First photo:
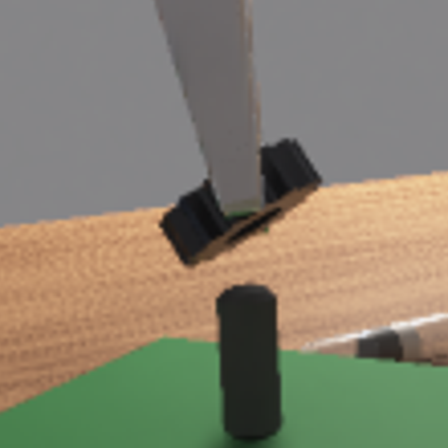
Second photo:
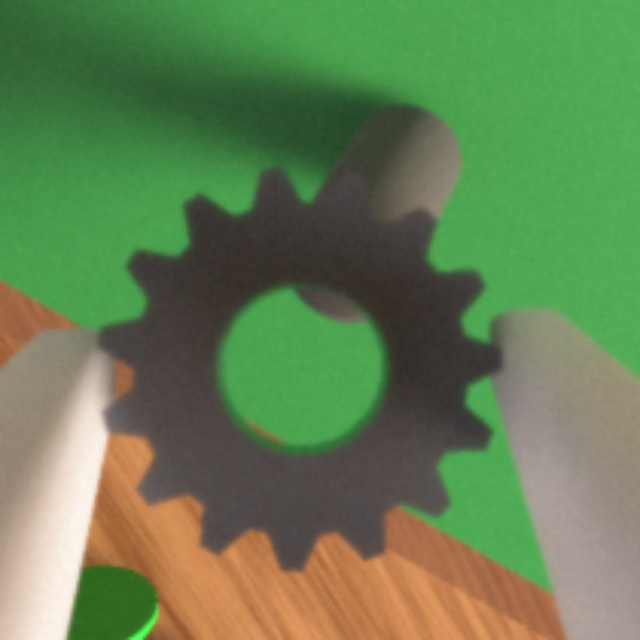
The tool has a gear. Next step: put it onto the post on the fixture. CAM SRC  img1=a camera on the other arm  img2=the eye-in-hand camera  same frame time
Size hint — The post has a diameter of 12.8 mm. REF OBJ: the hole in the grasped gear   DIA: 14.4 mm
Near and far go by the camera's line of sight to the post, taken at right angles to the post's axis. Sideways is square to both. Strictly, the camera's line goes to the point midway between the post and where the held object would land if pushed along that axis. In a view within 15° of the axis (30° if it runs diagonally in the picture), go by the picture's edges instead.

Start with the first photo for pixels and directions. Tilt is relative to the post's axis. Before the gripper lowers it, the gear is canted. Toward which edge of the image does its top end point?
Left
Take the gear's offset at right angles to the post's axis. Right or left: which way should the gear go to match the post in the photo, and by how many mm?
Left, 2.6 mm
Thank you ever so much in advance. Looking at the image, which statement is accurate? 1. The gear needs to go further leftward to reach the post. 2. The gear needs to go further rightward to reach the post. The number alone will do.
1
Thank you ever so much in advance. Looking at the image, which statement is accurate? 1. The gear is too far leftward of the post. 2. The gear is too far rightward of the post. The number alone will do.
2
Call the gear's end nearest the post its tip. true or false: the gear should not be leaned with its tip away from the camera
false
